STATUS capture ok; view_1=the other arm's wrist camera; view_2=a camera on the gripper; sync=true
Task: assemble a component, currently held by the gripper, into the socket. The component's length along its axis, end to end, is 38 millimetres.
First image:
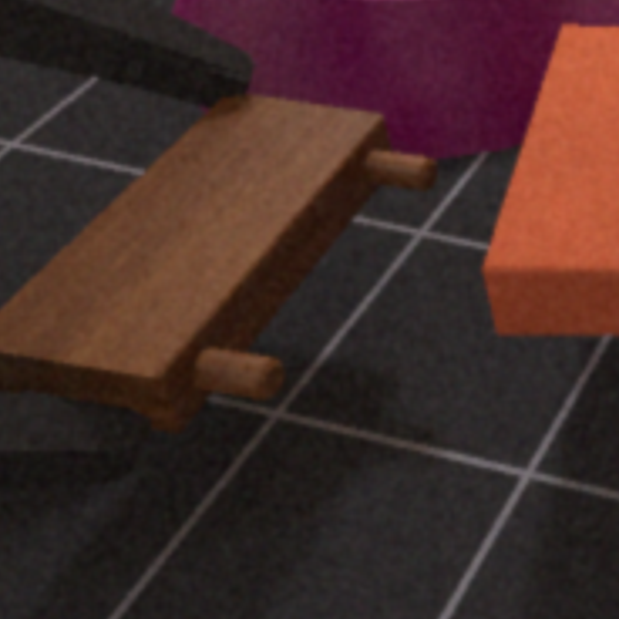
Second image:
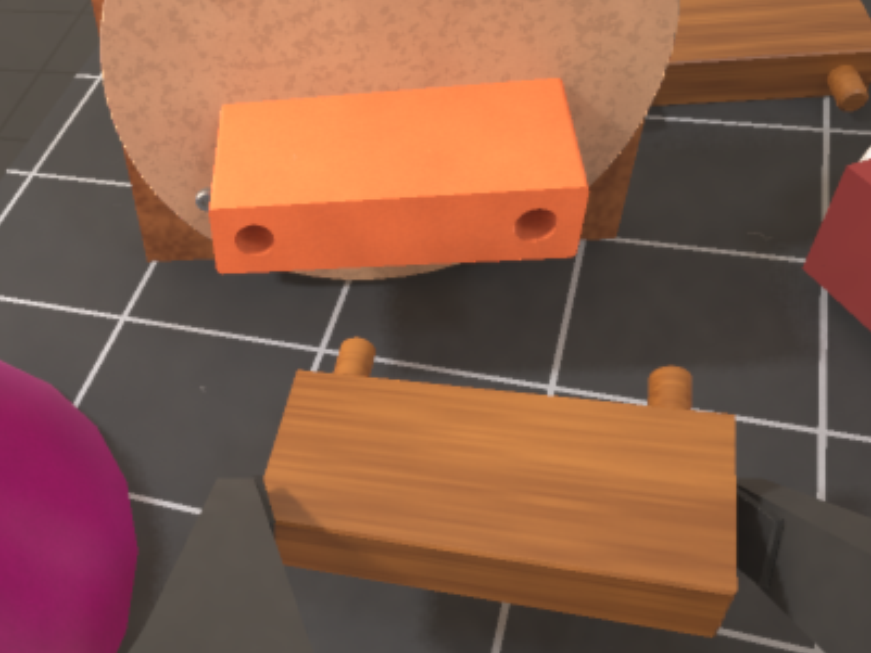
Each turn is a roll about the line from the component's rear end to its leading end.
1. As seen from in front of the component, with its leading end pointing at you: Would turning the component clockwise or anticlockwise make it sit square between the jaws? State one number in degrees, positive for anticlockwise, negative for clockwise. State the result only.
12
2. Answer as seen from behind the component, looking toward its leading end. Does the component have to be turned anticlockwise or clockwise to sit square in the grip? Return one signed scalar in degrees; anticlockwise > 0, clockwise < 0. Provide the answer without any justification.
-12
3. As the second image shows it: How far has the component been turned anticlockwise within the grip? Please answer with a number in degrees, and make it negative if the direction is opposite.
12
